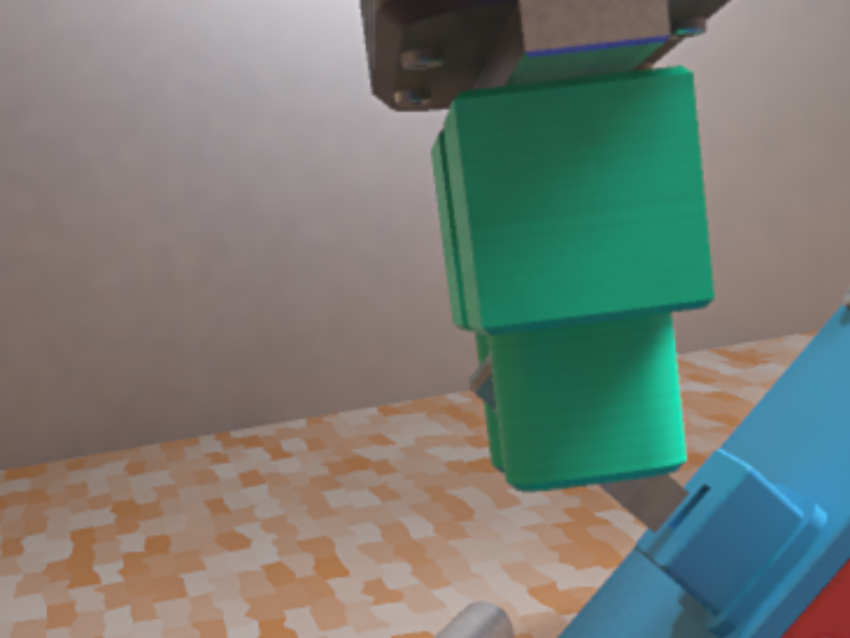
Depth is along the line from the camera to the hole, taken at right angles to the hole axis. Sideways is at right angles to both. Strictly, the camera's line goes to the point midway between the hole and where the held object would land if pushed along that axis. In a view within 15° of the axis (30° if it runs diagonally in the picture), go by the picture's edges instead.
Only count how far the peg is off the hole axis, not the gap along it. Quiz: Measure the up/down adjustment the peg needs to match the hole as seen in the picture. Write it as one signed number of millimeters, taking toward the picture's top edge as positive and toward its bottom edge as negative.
+2 mm
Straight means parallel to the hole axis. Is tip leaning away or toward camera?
toward
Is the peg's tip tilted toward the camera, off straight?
Yes.
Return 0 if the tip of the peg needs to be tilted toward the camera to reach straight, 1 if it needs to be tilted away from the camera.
1
